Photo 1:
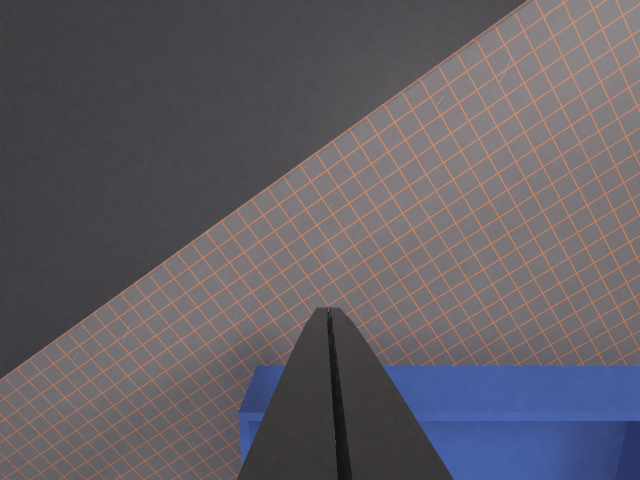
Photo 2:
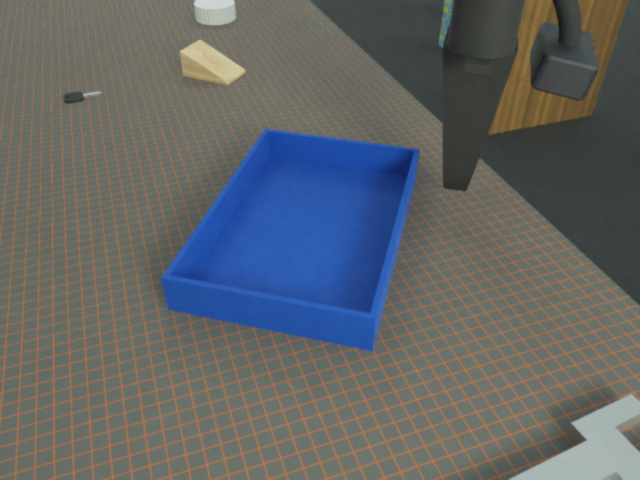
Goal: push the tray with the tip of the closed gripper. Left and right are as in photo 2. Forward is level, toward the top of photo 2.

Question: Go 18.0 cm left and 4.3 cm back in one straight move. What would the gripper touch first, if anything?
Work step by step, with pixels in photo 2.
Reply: Path of the gripper's tip: [454, 187] to [220, 219]
Height above the table: 1.9 cm to 1.9 cm
After 2.7 cm, a finger hits the tray at [410, 185].
Answer: The tray
